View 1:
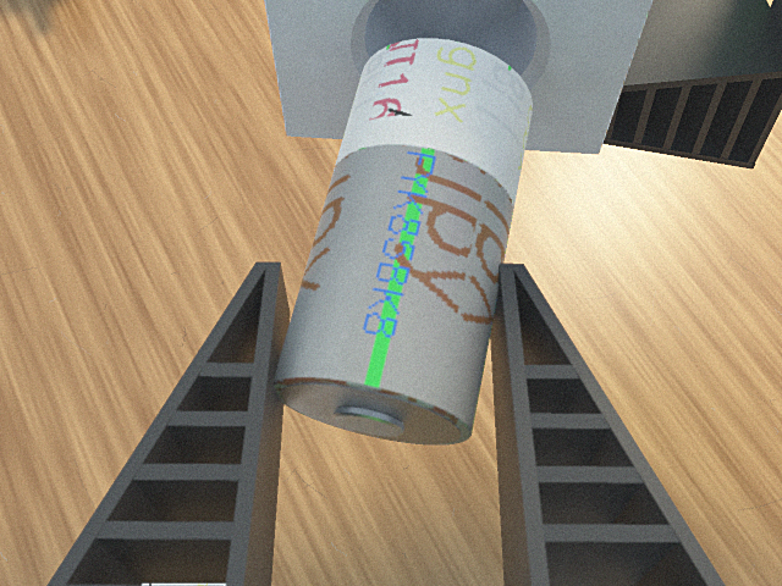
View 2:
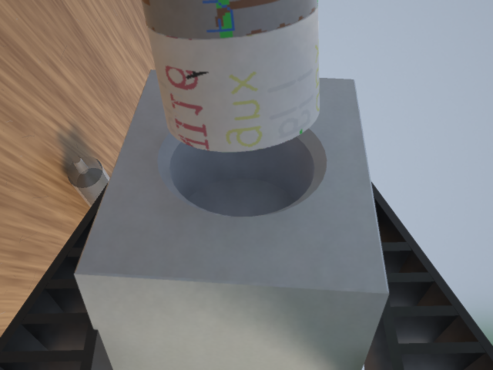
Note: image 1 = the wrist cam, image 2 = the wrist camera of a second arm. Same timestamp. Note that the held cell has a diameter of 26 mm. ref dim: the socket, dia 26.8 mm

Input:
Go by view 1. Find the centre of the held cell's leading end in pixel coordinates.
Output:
(446, 96)
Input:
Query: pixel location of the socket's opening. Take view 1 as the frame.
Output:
(449, 51)
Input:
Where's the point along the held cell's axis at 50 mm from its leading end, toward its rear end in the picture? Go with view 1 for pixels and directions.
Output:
(369, 416)
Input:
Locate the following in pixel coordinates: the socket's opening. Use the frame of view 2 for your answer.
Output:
(242, 155)
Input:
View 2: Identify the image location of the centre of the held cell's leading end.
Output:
(242, 113)
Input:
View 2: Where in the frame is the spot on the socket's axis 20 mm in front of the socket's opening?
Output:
(243, 57)
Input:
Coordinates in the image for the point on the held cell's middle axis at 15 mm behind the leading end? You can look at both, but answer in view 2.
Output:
(233, 26)
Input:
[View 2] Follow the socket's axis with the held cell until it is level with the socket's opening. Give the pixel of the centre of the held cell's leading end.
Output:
(242, 154)
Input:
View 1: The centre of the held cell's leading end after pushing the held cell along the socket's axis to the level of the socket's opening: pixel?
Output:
(448, 51)
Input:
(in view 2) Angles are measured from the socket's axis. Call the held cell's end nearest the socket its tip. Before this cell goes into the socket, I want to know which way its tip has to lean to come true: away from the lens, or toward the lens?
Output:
Away from the lens
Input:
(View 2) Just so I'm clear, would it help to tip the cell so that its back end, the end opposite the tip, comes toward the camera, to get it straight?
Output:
Yes
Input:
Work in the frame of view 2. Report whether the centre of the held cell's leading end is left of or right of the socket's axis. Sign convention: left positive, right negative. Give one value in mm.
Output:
0
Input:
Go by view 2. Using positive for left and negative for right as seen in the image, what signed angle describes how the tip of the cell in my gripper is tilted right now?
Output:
-6.4°
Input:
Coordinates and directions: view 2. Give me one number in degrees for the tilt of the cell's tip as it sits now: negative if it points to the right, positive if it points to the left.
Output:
-6.4°
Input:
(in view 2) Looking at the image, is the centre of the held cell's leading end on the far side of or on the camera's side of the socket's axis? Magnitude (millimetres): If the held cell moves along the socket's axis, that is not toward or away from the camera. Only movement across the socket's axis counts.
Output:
0 mm
